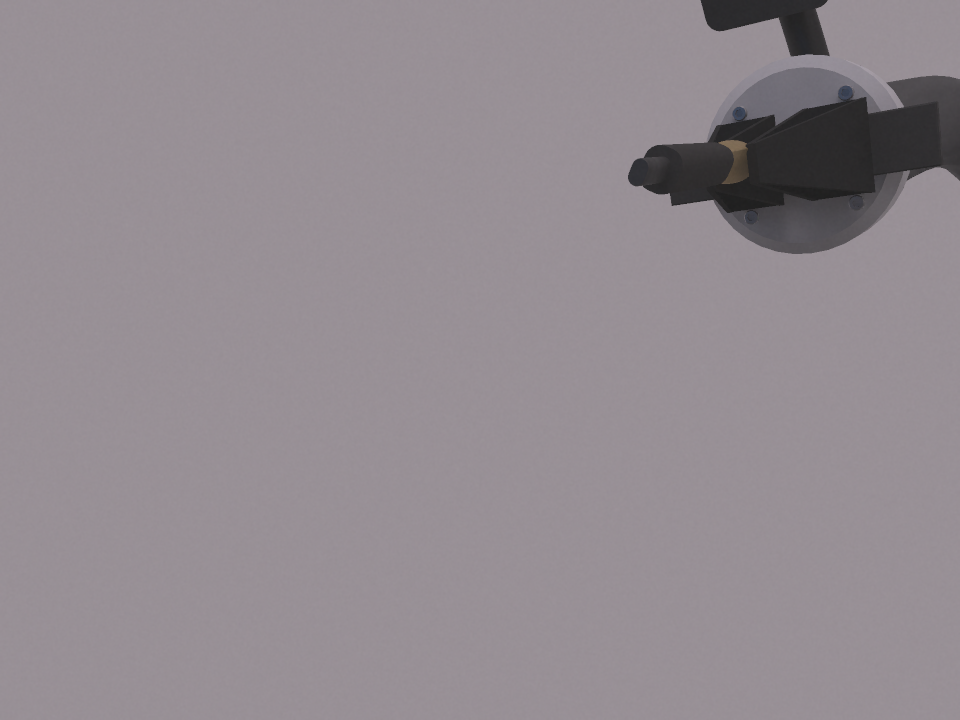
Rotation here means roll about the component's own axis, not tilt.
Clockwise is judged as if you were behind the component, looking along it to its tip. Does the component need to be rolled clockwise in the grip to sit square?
yes
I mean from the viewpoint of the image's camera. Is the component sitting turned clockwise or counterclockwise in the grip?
clockwise
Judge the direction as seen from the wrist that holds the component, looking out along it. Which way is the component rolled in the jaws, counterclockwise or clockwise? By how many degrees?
counterclockwise, 31.9°
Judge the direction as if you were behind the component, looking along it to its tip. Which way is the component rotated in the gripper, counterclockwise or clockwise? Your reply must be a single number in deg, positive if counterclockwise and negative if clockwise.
31.9
